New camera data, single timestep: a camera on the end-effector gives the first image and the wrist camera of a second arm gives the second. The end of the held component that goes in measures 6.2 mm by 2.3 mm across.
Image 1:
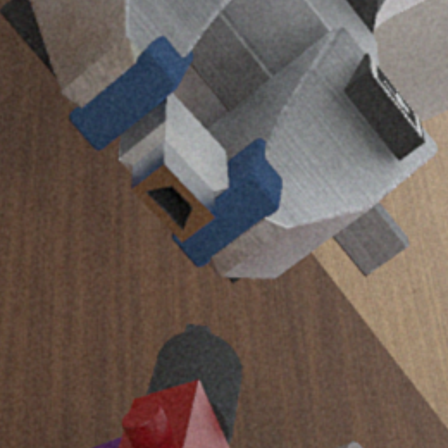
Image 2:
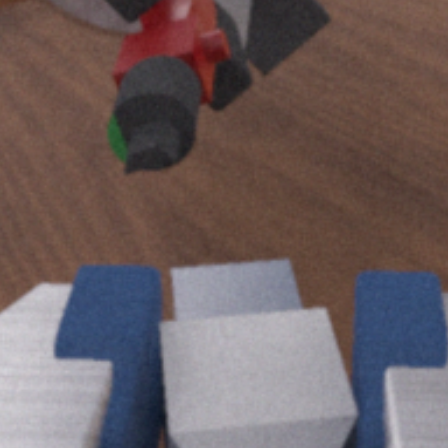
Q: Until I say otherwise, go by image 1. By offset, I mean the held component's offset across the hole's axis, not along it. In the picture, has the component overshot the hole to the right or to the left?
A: It has overshot to the right.
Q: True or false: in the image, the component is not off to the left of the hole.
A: True
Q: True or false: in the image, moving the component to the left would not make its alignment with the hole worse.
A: True
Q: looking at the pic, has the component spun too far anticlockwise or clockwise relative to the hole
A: clockwise
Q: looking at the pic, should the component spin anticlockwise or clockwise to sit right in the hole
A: anticlockwise
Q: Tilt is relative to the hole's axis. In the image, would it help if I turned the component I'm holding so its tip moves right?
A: No
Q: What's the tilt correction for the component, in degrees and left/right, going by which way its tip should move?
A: 7° left
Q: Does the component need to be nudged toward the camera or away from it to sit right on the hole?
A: Toward it
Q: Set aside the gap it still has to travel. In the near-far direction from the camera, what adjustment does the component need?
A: Move it nearer the camera.
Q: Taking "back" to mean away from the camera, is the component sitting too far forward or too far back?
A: too far back
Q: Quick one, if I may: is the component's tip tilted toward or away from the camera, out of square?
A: Away
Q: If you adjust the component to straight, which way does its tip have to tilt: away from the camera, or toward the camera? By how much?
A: Toward the camera, 4 degrees
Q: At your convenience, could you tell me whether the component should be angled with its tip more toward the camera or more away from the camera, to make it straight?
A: Toward
